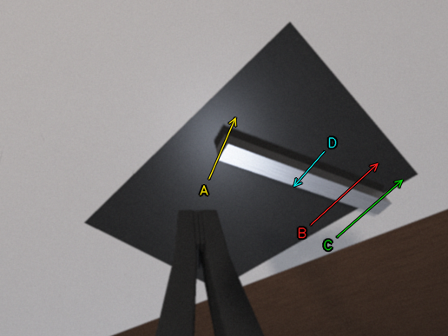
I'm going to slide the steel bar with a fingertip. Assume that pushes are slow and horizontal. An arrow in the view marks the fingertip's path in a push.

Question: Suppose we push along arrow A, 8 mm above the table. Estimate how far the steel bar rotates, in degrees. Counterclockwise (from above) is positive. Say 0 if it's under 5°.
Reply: -21
